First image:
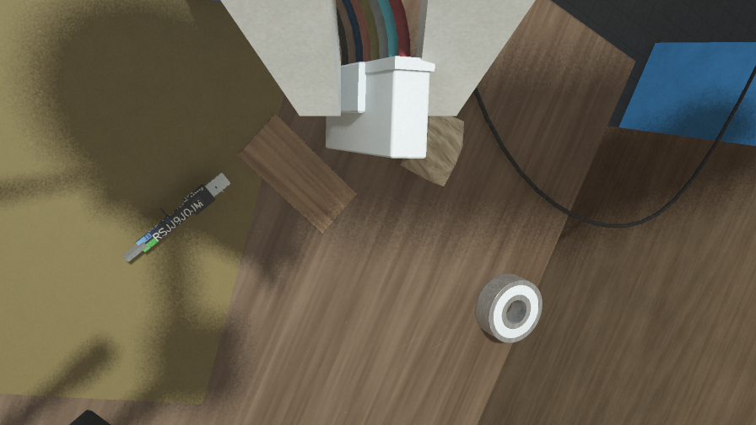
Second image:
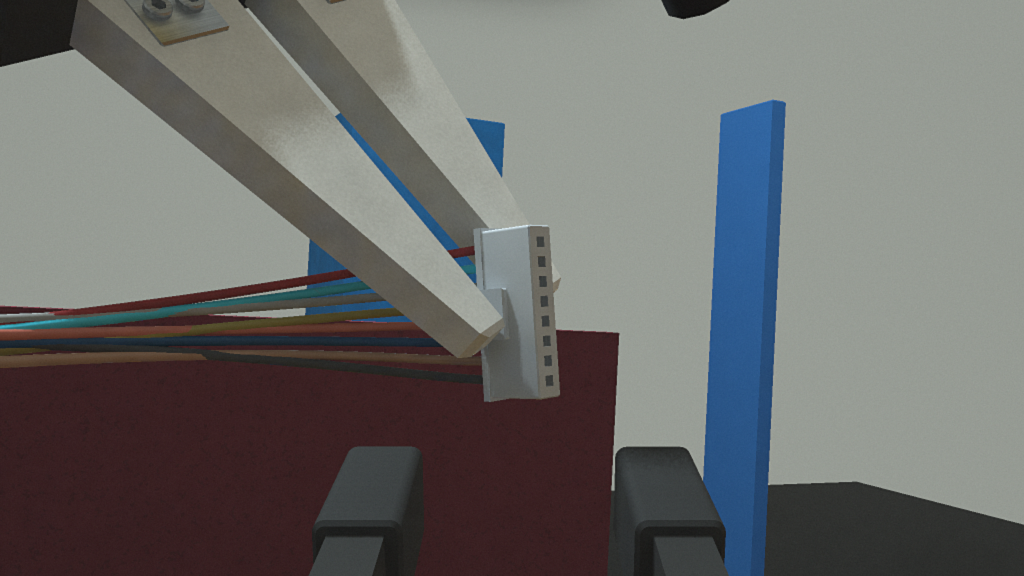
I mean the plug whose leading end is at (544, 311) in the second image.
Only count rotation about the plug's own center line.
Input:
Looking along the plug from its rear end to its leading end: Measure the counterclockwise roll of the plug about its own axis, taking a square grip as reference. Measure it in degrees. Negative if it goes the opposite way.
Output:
22
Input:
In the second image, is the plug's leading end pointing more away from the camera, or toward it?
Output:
toward
